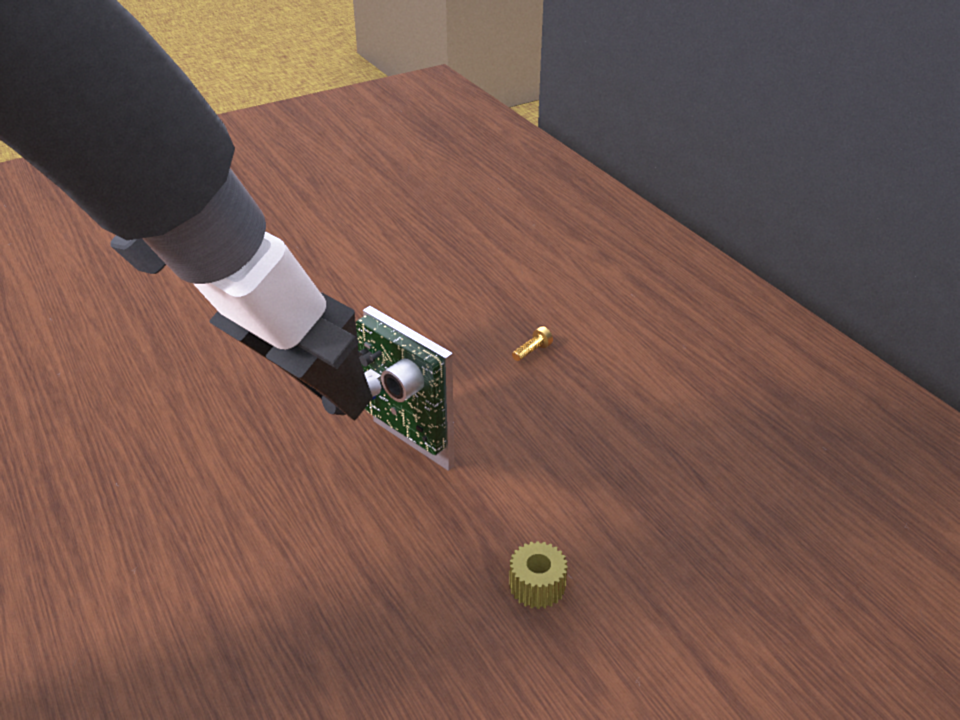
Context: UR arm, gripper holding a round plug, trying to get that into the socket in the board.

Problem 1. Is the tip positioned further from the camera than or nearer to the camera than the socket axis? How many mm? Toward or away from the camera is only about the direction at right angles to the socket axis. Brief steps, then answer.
Tip at [376, 384], socket at [393, 386]
Gap along the axis ≈ 7.3 mm
Pushed straight in, it lands at [385, 378]
Its miss has a component of 2.2 px further from the camera
Scale that way ≈ 0.85 px/mm
Offset = 2.2 / 0.85 = 2.6 mm
Answer: 2.6 mm further

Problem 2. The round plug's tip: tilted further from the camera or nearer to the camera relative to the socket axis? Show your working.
Tip at [376, 384]
30 mm back along its center line: [336, 400]
If it were straight, that would be at [337, 409]
The difference has a component of 2.6 px nearer to the camera
At about 0.8 px/mm, that's 2.6 / 0.8 = 3.2 mm
Its tail end leans asin(3.2 / 30) = 6° that way, so its tip points further from the camera
Answer: further
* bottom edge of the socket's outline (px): [399, 394]
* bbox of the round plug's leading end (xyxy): [371, 377, 380, 390]
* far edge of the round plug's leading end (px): [372, 386]
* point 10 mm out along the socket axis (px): [381, 394]
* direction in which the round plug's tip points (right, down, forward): [0.69, -0.30, 0.66]
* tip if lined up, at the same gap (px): [384, 392]
